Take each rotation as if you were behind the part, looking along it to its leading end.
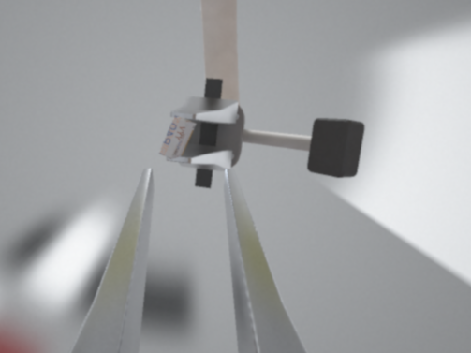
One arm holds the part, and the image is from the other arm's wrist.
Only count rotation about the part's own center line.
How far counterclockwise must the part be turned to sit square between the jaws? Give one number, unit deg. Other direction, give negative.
-18
